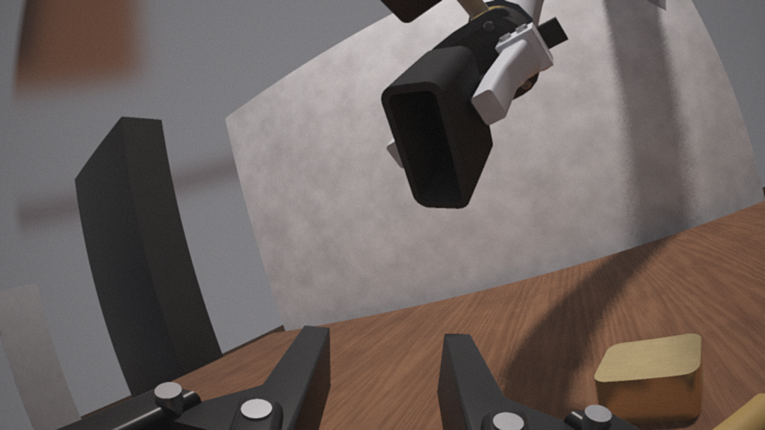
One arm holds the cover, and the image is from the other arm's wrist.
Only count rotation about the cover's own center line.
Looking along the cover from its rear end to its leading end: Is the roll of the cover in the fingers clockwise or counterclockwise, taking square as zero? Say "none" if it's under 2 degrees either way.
counterclockwise

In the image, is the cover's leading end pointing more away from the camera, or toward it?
toward

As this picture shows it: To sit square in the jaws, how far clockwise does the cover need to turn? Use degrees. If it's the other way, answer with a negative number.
-22

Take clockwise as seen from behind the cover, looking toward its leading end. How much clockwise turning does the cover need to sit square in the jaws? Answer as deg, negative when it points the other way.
+22

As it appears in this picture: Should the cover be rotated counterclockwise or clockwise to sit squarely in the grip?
counterclockwise
